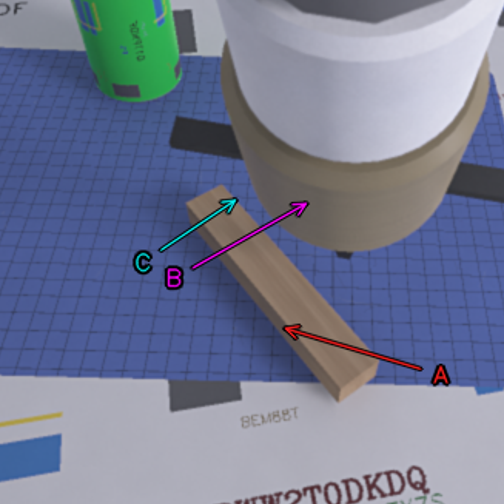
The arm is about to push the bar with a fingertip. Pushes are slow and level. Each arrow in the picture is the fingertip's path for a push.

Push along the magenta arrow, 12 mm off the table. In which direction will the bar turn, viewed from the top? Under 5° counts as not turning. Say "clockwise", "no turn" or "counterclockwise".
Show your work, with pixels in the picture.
The push goes from (192, 267) to (305, 203).
In the picture, it goes mostly right.
The center of mass is at (275, 284).
The push's line passes above the center of mass.
Pushing right, above the center of mass, turns it clockwise.
Answer: clockwise
